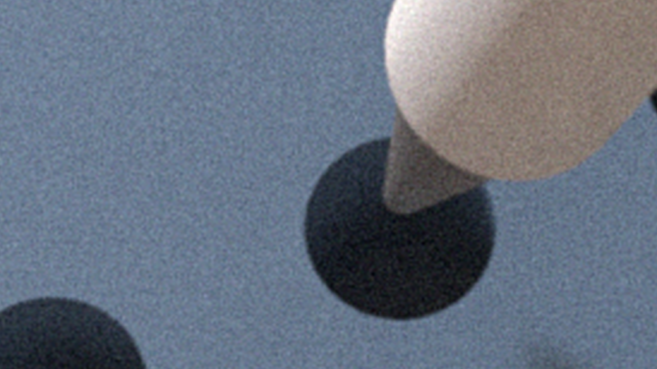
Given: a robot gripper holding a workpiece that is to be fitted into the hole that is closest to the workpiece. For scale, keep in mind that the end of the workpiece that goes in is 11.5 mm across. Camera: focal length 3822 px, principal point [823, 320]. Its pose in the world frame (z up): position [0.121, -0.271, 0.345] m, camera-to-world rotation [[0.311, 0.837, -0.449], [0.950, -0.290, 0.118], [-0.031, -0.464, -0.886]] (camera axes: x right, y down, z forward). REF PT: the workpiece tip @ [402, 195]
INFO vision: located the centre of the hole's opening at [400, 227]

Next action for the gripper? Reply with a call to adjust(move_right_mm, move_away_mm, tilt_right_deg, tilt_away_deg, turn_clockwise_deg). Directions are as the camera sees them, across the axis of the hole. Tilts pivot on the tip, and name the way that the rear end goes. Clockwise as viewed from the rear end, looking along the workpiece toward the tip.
adjust(-0.2, -0.1, -13, 0, 0)

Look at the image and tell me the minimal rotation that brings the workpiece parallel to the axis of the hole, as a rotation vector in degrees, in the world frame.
[12, -4, -3]

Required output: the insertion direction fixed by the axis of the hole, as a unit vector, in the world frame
[-0.26, -0.04, -0.96]

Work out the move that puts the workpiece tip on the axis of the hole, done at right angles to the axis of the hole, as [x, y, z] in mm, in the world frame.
[0.1, -0.2, 0.0]

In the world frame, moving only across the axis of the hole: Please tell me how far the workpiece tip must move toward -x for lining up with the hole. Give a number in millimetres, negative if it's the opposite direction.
-0.1

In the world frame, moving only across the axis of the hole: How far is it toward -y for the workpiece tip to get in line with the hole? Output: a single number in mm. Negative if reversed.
0.2

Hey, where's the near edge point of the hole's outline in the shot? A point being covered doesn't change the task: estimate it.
[404, 320]

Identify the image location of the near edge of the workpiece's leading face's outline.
[403, 213]

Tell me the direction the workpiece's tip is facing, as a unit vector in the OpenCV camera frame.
[-0.31, 0.24, 0.92]

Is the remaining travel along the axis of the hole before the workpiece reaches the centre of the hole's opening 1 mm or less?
No

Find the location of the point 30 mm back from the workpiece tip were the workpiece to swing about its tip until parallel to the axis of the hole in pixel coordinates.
[395, 45]

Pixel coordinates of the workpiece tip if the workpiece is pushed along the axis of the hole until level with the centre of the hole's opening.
[403, 226]
